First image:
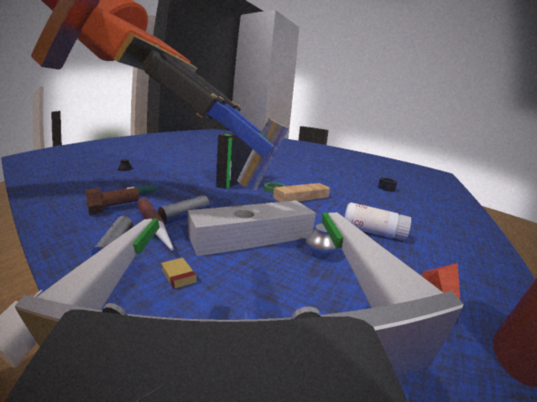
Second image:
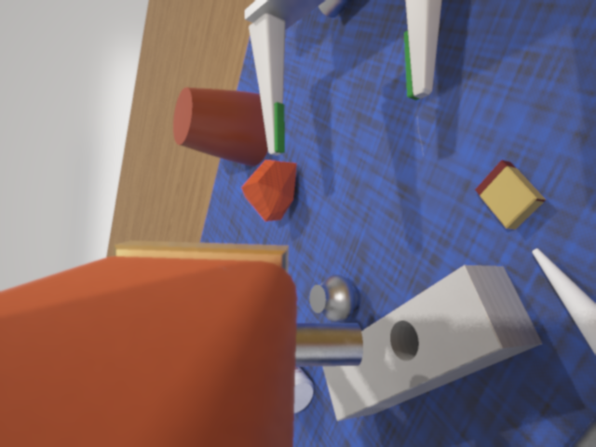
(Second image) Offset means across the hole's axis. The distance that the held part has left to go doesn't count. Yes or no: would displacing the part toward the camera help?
Yes

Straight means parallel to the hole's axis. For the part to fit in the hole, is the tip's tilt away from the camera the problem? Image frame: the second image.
No

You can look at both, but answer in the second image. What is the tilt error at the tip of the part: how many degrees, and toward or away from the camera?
22° toward the camera

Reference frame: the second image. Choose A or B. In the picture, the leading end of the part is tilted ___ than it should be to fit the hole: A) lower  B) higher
A
